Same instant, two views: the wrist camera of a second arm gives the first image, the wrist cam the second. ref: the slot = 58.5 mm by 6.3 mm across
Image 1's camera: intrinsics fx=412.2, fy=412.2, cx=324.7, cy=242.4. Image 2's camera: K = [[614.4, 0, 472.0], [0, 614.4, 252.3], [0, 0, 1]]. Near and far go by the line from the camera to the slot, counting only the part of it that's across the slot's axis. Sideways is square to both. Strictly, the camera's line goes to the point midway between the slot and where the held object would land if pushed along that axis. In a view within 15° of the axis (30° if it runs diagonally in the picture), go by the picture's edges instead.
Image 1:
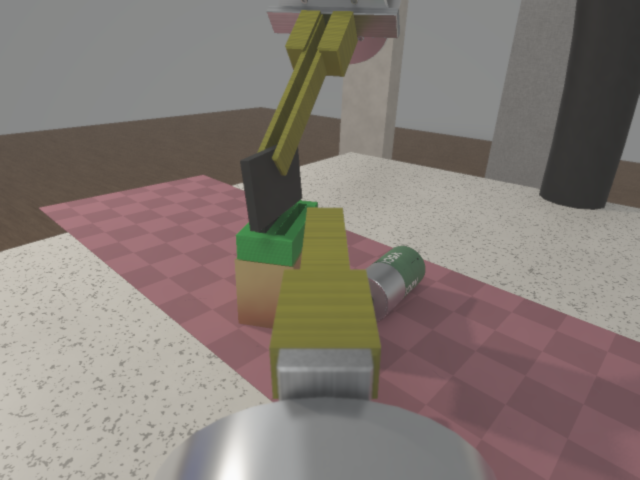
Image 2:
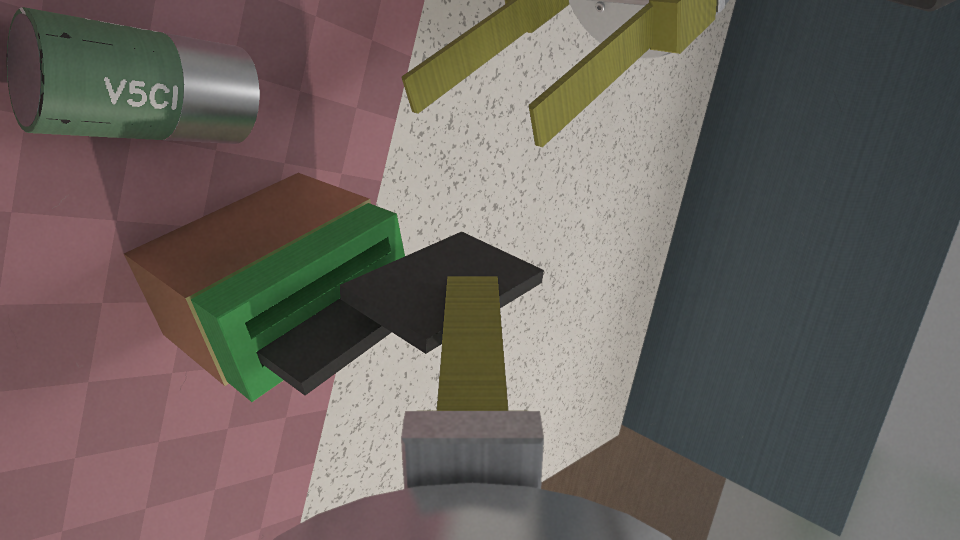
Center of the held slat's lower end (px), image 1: (278, 213)
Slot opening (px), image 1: (292, 217)
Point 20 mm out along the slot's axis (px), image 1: (292, 188)
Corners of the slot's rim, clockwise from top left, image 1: (298, 203), (307, 203), (284, 235), (274, 234)
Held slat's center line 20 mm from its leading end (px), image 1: (275, 180)
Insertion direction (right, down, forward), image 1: [-0.04, 0.91, 0.42]
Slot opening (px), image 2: (324, 284)
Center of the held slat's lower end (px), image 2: (405, 262)
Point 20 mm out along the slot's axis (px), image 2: (362, 304)
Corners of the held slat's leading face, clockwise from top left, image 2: (339, 284), (461, 231), (460, 243), (339, 298)
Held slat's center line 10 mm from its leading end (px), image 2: (426, 273)
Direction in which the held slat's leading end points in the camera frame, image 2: [-0.75, -0.37, 0.54]
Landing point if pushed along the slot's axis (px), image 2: (382, 251)
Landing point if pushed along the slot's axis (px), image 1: (279, 232)

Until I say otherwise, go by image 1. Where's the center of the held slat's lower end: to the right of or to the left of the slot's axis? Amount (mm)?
Left, 8 mm

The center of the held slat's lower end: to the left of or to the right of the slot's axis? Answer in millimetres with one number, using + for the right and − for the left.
-8

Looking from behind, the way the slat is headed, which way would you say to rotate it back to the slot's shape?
Counterclockwise.

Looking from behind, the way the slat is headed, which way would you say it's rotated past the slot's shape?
Clockwise.

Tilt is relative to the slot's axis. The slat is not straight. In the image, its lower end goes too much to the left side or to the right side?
right

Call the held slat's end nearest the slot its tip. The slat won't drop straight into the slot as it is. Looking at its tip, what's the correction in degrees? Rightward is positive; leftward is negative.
-6°

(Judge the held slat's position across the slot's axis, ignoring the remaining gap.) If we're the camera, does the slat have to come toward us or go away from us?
away from us
